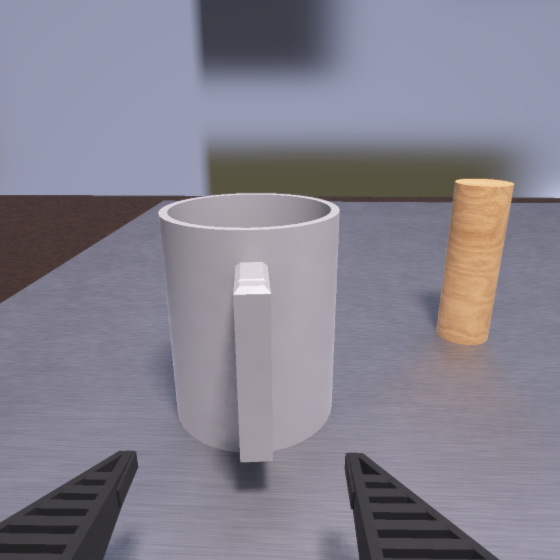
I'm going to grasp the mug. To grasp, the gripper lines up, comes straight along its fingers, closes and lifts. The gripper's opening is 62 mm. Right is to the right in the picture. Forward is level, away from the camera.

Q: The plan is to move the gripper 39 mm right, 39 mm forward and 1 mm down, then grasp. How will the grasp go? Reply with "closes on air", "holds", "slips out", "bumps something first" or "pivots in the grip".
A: bumps something first

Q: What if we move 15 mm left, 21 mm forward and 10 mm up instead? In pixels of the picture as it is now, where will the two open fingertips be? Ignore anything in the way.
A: (106, 390) and (292, 391)

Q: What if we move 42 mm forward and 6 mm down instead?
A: (170, 394) and (329, 395)

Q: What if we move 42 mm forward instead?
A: (169, 381) and (330, 382)

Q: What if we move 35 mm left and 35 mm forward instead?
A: (71, 392) and (238, 393)

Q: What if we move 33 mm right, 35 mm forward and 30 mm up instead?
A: (251, 317) and (429, 317)

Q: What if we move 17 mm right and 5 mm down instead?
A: (194, 470) and (400, 472)

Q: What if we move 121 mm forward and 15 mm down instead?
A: (203, 325) and (314, 325)
